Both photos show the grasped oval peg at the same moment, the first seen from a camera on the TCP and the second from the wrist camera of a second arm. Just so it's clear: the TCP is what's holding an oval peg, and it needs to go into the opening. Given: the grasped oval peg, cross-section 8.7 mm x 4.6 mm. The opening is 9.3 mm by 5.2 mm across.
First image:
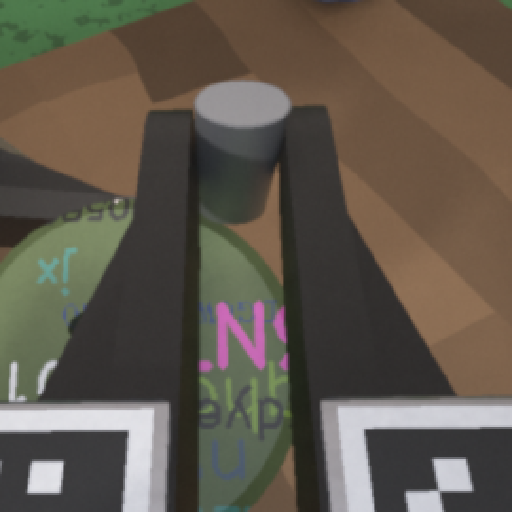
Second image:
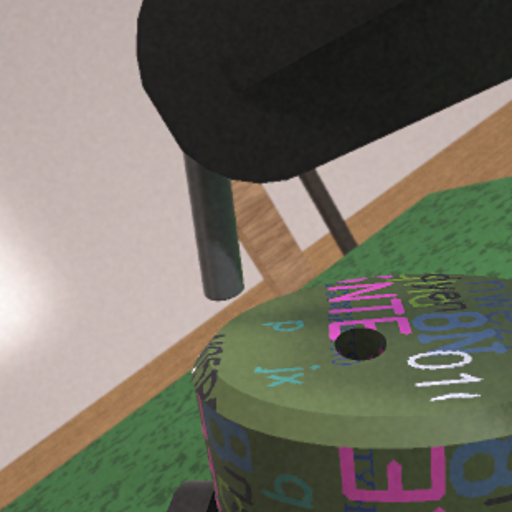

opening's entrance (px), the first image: (104, 327)
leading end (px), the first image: (231, 207)
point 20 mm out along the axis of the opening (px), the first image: (76, 300)
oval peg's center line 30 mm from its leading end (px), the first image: (240, 128)
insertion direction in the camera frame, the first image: [0.06, 0.35, 0.94]
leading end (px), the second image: (224, 291)
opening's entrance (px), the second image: (360, 343)
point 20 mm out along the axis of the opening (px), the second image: (345, 123)
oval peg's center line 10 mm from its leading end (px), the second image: (212, 201)
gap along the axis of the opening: 1.6 mm
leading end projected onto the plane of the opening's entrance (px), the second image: (226, 304)
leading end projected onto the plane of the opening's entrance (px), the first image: (231, 210)
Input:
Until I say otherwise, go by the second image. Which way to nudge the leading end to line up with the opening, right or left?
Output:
right
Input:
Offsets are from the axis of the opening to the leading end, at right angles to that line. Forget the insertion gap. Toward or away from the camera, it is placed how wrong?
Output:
Too far away from the camera
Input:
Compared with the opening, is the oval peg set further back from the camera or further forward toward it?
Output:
Further back
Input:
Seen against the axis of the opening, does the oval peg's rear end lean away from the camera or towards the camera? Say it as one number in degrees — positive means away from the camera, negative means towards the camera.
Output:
2
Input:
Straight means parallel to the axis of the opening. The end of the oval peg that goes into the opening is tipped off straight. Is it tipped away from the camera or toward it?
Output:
toward
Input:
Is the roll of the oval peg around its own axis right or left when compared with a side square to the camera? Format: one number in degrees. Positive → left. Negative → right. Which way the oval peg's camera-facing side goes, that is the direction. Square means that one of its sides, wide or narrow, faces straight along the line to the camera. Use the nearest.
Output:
9
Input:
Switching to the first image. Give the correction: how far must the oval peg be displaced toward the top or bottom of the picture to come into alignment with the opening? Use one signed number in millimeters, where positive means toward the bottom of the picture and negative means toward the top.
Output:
+14.9 mm
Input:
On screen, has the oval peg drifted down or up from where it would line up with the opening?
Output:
Up
